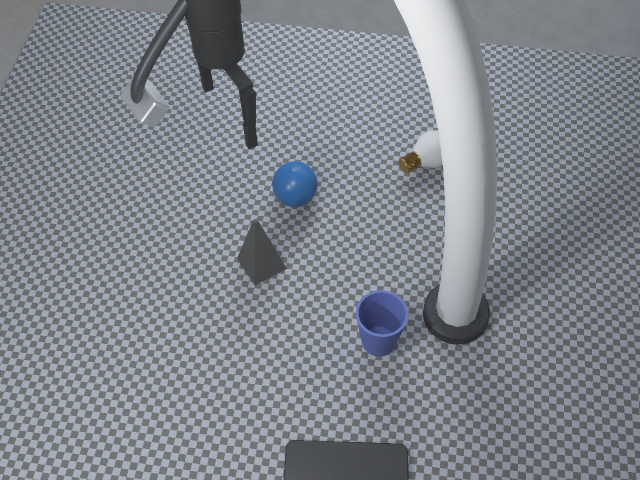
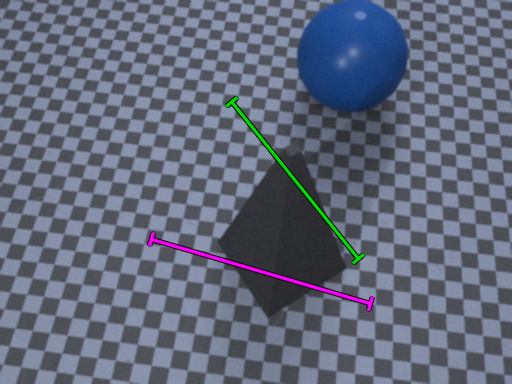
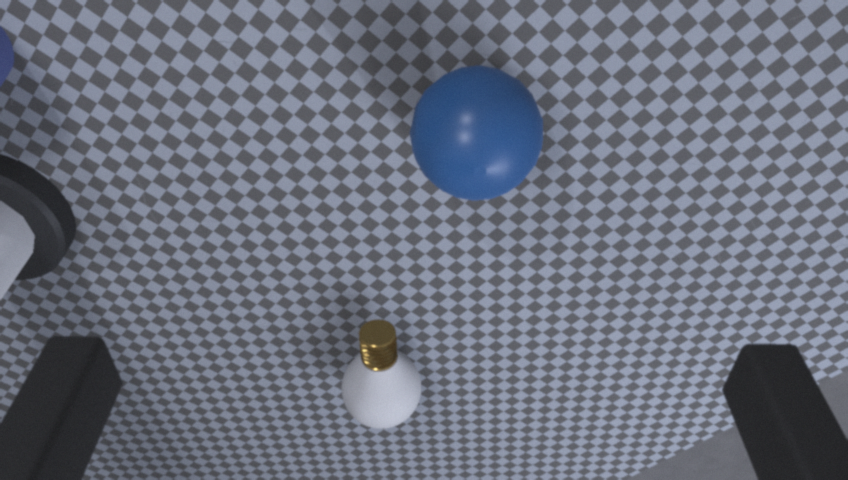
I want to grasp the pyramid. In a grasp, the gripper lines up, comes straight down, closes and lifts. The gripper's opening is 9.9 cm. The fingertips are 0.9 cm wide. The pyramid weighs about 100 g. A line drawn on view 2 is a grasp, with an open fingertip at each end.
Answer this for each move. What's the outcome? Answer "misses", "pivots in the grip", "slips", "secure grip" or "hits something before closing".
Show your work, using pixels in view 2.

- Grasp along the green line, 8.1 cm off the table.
Open fingertips: (231, 101) and (358, 258)
Way in: clear.
The fingers overlap it by 2.9 cm from their tips.
Width at the pads: 1.7 cm
Once gripped, the pads press on it about 10° from head-on.
Weight: about 100 g
Center of mass: (283, 232), 0.4 cm horizontally from the middle of where it's gripped
The pads can hold that.
Answer: secure grip
